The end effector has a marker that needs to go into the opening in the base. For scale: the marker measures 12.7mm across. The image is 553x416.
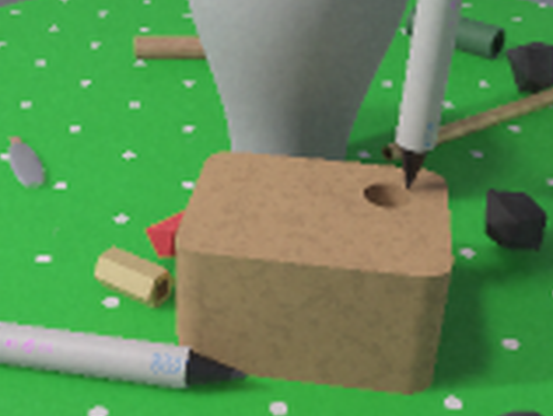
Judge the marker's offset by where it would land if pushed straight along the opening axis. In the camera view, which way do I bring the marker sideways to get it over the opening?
To the left
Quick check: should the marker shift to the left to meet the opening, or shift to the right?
It should shift to the left.
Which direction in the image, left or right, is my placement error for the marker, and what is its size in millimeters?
Right, 6.1 mm
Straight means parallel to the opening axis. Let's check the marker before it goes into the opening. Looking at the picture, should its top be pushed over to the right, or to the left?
Left
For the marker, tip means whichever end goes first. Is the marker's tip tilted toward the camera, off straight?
No.
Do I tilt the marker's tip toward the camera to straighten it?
Yes.
